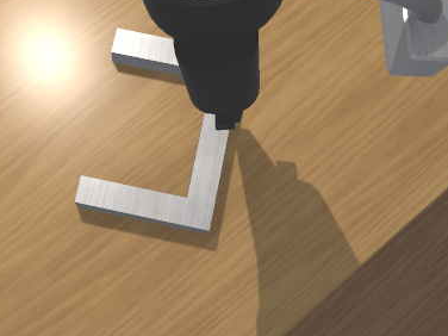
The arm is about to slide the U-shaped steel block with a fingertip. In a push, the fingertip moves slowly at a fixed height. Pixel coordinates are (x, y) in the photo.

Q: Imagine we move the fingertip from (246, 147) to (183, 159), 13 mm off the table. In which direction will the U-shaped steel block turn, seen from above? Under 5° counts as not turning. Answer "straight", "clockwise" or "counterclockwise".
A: clockwise

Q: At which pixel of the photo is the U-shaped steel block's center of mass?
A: (178, 133)

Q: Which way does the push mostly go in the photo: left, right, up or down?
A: left
